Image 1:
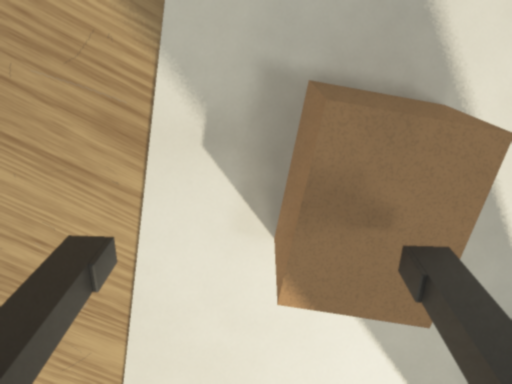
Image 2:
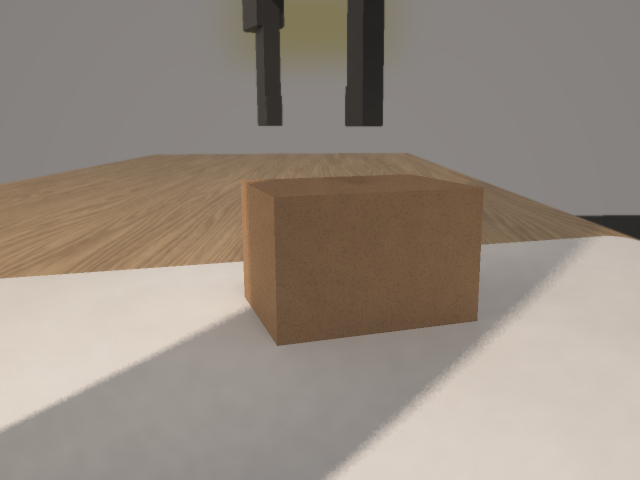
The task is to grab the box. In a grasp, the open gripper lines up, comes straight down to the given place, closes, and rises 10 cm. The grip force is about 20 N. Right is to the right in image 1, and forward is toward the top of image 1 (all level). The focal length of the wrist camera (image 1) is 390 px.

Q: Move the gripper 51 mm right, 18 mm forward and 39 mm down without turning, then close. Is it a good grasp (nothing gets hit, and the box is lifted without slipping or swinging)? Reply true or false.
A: true

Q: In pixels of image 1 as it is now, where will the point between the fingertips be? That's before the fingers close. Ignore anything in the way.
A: (390, 161)

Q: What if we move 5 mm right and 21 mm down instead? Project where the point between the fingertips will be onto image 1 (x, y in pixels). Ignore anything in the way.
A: (272, 223)

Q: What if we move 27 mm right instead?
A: (345, 254)

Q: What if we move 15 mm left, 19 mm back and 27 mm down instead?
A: (220, 257)
